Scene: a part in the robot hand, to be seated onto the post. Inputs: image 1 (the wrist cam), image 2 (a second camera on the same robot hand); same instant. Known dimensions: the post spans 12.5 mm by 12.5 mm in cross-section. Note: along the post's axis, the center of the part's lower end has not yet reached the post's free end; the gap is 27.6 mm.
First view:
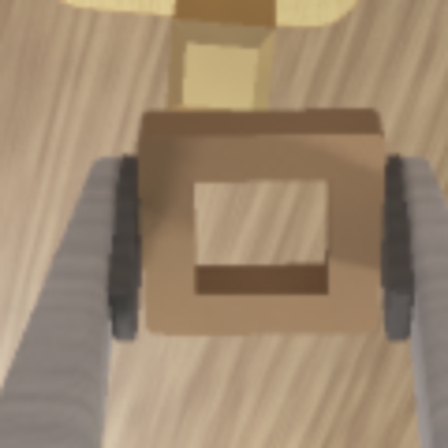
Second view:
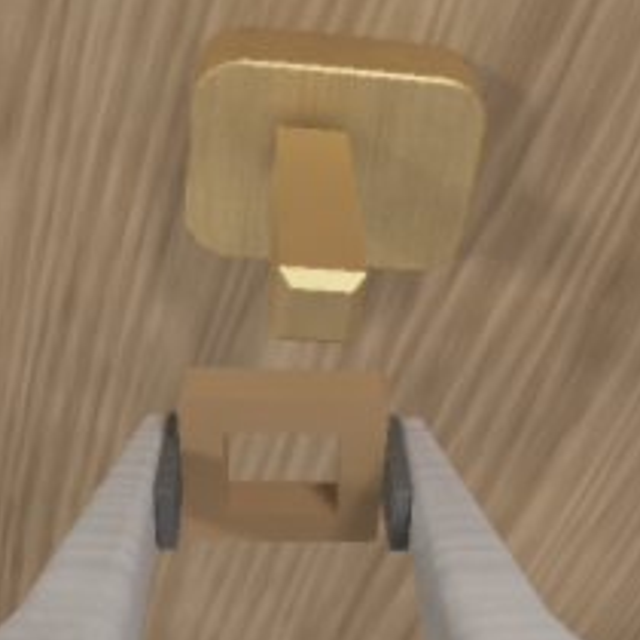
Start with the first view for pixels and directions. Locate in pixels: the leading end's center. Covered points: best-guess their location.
[260, 210]
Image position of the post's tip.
[219, 77]
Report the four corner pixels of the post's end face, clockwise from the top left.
[186, 42], [257, 49], [252, 110], [182, 104]
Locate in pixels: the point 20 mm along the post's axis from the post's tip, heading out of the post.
[211, 166]
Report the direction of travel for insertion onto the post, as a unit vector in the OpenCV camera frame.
[0.01, -0.35, 0.94]
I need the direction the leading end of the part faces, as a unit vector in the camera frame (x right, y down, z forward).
[-0.01, -0.31, 0.95]
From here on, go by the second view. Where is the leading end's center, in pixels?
[283, 442]
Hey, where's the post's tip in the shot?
[318, 314]
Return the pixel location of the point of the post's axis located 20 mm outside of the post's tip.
[324, 406]
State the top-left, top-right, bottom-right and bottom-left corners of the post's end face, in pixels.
[291, 287], [352, 292], [344, 341], [285, 336]
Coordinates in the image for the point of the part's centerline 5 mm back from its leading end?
[282, 471]
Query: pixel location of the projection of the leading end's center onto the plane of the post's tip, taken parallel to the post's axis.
[280, 311]
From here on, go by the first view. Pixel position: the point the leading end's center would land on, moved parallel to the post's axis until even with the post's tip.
[264, 81]
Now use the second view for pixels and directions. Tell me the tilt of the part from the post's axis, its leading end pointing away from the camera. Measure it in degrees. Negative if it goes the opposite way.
-2
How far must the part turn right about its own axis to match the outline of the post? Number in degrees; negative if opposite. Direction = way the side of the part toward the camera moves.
5
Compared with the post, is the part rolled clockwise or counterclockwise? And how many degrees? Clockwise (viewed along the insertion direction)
5 degrees counterclockwise
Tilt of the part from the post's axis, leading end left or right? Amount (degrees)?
2 degrees right
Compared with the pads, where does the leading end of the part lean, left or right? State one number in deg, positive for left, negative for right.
-1
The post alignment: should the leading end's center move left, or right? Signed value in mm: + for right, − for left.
5.3
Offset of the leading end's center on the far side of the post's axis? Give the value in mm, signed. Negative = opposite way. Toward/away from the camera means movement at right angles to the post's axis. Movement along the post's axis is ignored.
-0.9
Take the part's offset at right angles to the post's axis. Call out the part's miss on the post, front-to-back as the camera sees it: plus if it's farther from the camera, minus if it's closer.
-0.9 mm
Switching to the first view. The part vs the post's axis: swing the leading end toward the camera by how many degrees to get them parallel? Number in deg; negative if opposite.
2
